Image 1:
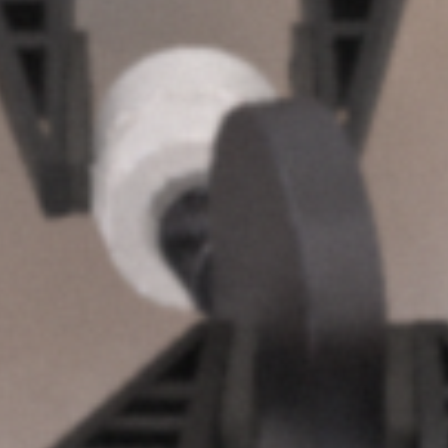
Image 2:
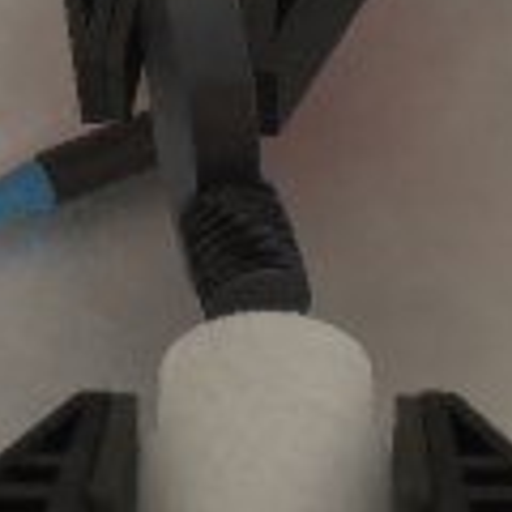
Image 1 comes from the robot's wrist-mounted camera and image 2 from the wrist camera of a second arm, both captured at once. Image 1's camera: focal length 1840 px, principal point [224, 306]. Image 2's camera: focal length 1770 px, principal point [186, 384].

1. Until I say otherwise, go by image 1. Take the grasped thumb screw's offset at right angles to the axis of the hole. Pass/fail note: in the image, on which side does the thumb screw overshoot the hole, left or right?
Right

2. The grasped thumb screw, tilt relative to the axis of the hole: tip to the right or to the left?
Left
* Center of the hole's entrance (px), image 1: [199, 225]
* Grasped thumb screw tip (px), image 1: [206, 230]
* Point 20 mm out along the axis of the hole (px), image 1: [206, 311]
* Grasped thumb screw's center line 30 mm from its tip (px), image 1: [309, 366]
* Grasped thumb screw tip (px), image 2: [260, 310]
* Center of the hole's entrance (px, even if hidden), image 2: [265, 373]
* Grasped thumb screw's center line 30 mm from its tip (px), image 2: [188, 77]
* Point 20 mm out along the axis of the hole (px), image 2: [267, 200]
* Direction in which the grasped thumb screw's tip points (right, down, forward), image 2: [0.21, 0.78, -0.58]
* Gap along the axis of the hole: 5.7 mm
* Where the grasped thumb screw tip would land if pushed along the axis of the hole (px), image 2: [259, 362]
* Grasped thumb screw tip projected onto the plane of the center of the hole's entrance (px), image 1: [203, 208]
